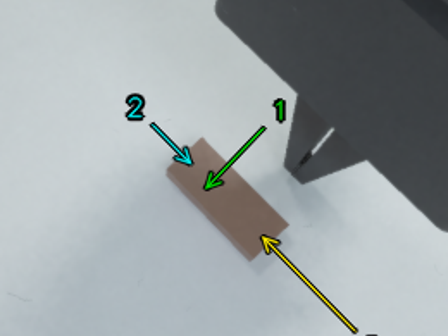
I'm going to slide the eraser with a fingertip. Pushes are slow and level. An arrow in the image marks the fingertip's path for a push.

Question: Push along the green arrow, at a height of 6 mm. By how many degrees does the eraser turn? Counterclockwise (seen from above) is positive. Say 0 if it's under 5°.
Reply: 25
